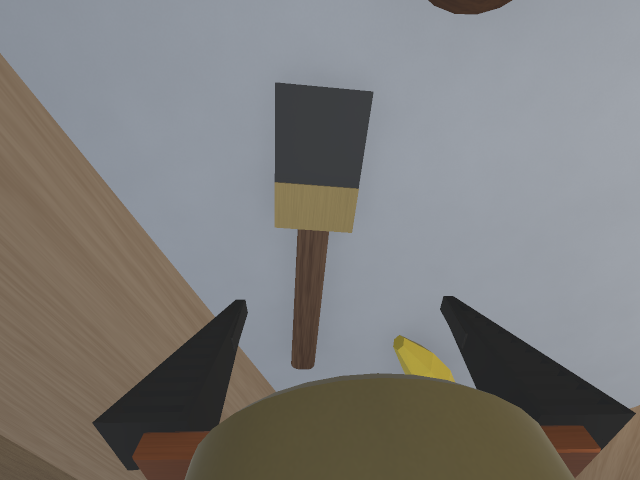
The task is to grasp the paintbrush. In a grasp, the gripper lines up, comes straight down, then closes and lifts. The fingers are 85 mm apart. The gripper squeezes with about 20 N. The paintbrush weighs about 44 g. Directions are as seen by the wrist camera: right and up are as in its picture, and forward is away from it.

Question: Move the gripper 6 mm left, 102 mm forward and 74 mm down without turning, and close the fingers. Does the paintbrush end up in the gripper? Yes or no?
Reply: No

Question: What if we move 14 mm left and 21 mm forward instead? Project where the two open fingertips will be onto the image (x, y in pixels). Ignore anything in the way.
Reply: (230, 296) and (395, 293)

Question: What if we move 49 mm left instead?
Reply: (135, 306) and (329, 302)

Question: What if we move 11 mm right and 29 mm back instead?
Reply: (256, 327) and (512, 322)

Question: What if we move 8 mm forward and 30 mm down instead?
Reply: (251, 366) and (433, 363)
